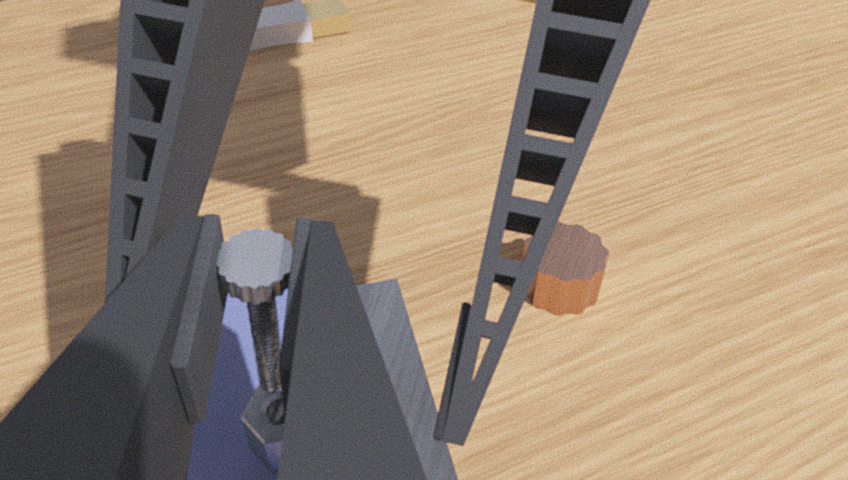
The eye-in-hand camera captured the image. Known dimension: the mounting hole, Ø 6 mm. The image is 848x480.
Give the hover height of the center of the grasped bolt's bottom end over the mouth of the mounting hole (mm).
3 mm
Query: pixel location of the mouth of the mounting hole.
(280, 408)
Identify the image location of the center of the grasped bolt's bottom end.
(271, 382)
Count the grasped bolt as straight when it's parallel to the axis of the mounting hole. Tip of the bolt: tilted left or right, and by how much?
Left by 3.2°
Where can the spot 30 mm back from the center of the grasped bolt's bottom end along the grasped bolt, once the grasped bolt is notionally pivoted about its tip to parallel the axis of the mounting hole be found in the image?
(246, 276)
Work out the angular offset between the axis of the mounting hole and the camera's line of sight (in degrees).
33.9°
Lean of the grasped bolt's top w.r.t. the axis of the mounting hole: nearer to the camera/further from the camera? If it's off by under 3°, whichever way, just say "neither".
nearer
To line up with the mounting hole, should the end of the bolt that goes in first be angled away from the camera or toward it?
toward
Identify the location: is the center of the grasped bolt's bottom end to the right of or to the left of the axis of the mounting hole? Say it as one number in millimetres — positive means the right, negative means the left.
0
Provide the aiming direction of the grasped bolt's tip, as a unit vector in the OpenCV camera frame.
[-0.09, 0.66, 0.75]
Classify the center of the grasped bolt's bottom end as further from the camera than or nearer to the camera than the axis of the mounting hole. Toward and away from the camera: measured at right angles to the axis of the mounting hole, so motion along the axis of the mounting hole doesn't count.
further
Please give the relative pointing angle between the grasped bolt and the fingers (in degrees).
90.0°
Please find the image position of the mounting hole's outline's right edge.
(296, 404)
